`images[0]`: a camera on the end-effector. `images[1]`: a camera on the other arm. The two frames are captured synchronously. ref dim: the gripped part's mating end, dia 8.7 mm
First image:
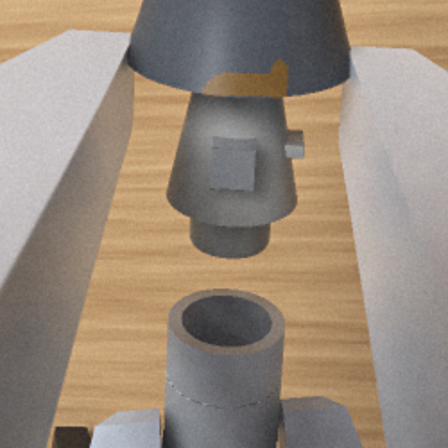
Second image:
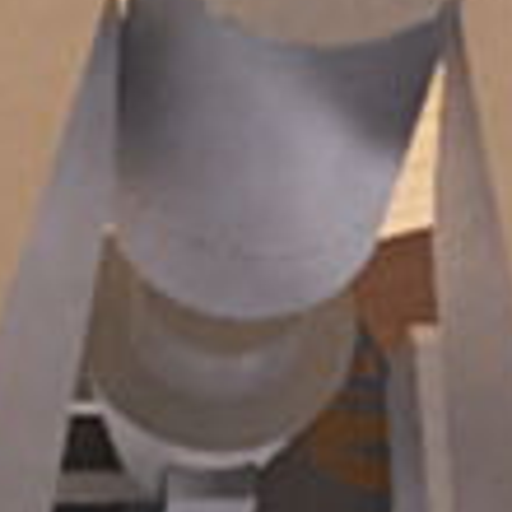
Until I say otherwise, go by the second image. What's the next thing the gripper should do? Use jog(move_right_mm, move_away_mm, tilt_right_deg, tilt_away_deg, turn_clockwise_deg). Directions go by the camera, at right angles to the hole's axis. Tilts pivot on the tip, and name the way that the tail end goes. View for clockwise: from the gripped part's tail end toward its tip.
jog(-0.2, -0.1, 0, 0, 0)
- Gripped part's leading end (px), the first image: [229, 239]
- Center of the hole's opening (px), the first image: [226, 320]
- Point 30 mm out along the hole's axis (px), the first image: [241, 57]
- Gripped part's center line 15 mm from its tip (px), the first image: [236, 106]
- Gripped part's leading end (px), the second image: [226, 273]
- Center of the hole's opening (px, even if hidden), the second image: [244, 183]
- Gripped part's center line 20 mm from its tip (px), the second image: [187, 428]
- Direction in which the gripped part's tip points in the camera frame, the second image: [0.12, -0.56, -0.82]
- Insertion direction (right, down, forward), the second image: [0.12, -0.56, -0.82]
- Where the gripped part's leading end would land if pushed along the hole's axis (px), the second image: [248, 183]
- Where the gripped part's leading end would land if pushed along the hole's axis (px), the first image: [224, 319]

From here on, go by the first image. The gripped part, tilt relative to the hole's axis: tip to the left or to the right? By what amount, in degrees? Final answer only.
0 degrees
